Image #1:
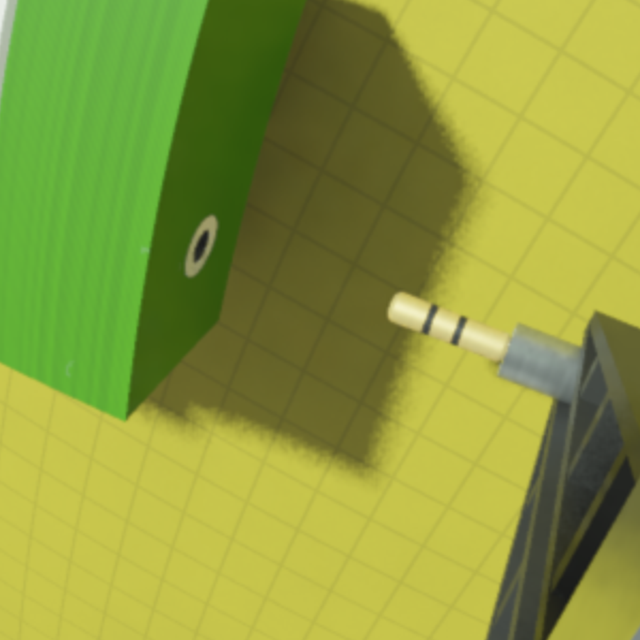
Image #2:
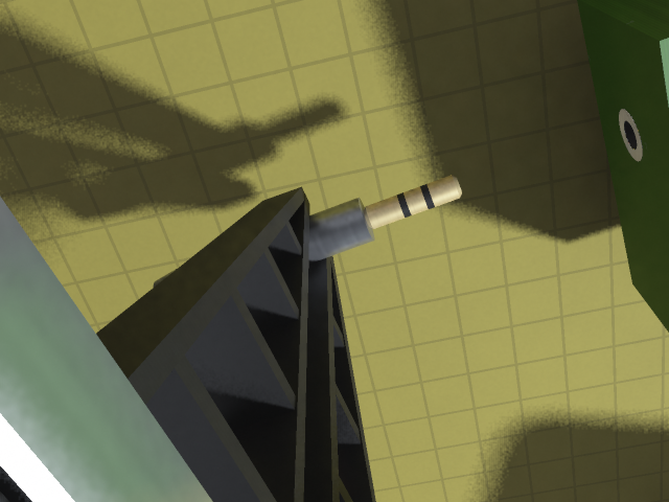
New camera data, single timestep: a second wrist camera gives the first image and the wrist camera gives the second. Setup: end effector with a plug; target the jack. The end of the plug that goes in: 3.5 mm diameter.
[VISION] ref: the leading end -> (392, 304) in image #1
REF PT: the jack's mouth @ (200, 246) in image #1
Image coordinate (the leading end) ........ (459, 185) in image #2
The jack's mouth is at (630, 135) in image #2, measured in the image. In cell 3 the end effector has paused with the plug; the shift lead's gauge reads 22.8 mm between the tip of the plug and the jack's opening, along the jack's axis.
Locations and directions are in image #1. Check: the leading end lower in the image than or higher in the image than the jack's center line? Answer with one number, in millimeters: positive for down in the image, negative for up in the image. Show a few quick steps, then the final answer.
Leading end at (392, 304), jack at (200, 246)
Gap along the axis ≈ 22.8 mm
Pushed straight in, it lands at (214, 232)
Its miss has a component of 17.4 px up in the image
Scale that way ≈ 8.89 px/mm
Offset = 17.4 / 8.89 = 2.0 mm
Answer: -2.0

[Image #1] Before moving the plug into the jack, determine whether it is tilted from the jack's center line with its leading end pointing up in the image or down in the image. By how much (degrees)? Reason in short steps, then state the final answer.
Leading end at (392, 304)
20 mm back along its center line: (556, 368)
If it were straight, that would be at (555, 370)
The difference has a component of 2.6 px up in the image
At about 8.81 px/mm, that's 2.6 / 8.81 = 0.3 mm
Its rear end leans asin(0.3 / 20) = 1° that way, so its leading end points down in the image
Answer: down, 1°

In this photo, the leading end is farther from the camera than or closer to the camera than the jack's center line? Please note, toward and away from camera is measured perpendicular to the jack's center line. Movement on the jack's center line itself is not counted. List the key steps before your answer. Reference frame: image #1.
Image #1: leading end at (392, 304), jack at (200, 246)
Image #2: leading end at (459, 185), jack at (630, 135)
Let g be the gap along the axis, d the offset away from image #1's camera, and s the offset downward in image #1
s ≈ -2.0 mm
In image #1 it looks 22.5 mm out along the axis: 0.95 g + 0.33 d = 22.5
In image #2 it looks -1.3 mm across the axis (down is positive): -0.83 d - 0.56 s = -1.3
Solving: g = 22.7 mm, d = 2.9 mm
Answer: farther
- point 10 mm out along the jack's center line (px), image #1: (278, 277)
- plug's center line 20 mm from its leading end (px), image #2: (328, 232)
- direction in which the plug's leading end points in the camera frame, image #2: [0.93, -0.33, -0.17]
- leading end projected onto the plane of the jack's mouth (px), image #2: (620, 128)

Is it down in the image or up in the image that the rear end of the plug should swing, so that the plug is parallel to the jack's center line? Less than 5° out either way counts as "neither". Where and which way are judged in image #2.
neither

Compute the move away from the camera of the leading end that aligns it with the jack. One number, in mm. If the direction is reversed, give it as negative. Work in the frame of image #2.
-3.2

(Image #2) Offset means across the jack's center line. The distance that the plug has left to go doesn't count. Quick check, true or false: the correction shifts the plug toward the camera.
True
